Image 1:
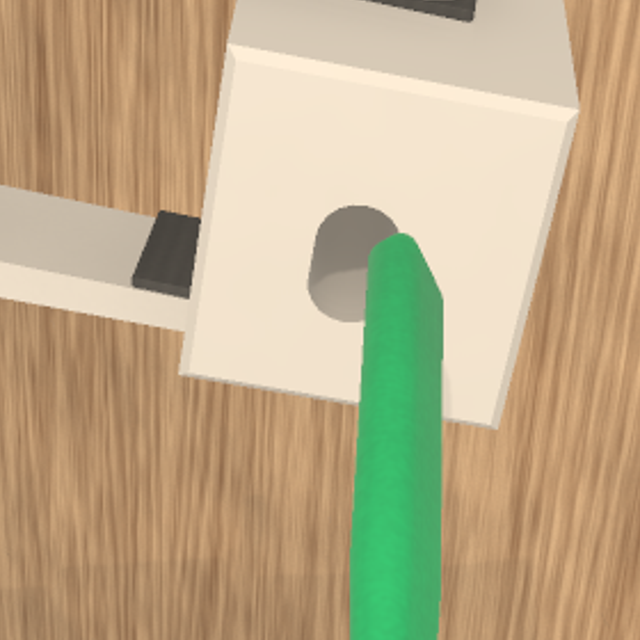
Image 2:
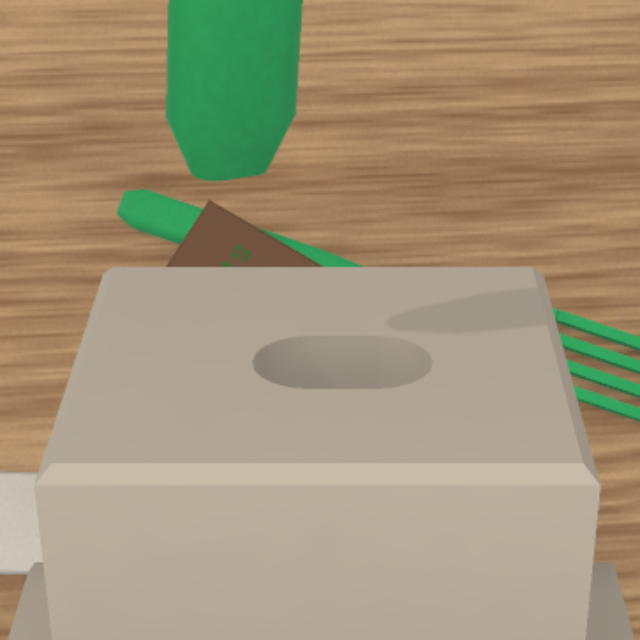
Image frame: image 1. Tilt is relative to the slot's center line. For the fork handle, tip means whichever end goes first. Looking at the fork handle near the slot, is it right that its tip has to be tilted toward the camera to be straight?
No
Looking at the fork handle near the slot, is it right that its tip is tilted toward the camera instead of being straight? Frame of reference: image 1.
Yes
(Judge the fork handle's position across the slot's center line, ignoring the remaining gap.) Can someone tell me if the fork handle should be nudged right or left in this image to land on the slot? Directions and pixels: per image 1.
It should be nudged left.
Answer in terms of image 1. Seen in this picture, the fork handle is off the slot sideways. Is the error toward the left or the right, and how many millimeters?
Toward the right, 4.9 mm
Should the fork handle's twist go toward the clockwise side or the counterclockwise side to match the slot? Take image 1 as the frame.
clockwise
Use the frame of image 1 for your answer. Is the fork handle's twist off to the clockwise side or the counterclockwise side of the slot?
counterclockwise
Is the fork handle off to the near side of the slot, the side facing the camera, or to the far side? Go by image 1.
near
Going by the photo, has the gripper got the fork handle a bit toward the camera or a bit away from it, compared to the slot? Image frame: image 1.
A bit toward the camera, 7.3 mm.
